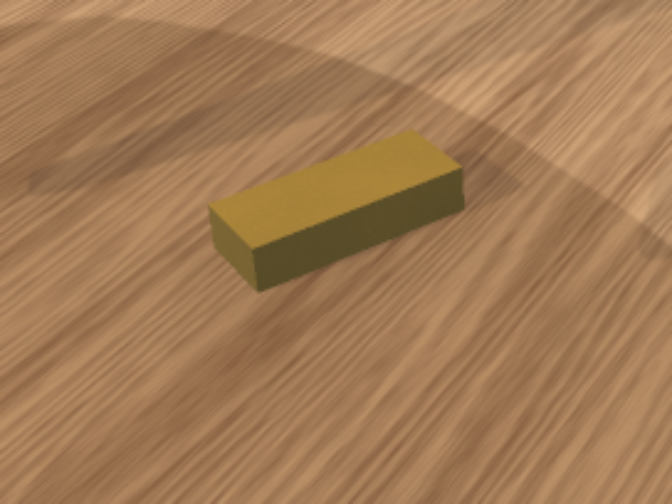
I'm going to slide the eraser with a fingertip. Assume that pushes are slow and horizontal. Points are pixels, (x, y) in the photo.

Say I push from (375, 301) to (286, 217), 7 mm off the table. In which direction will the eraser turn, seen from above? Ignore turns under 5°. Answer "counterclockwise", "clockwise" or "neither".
clockwise
